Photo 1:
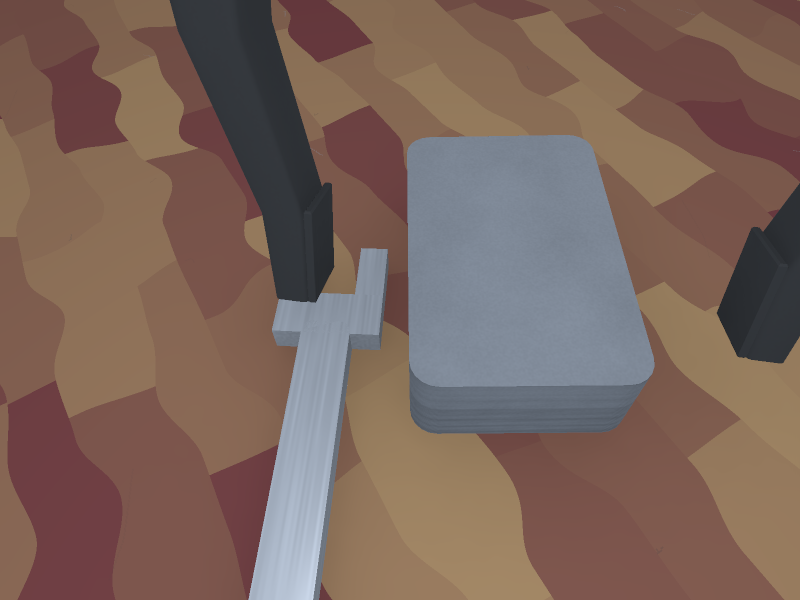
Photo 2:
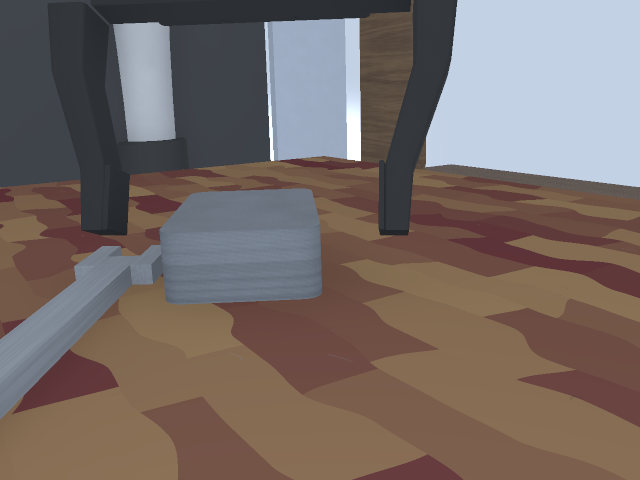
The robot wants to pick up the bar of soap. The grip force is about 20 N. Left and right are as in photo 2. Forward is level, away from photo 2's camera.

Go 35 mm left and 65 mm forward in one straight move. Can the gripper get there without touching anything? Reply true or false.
false
